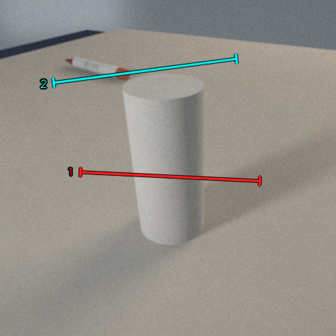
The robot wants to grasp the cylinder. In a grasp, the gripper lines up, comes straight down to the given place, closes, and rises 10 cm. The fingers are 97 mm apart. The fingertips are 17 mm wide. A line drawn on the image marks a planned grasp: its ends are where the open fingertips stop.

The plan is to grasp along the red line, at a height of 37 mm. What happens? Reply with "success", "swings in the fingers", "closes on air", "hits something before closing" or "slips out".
success
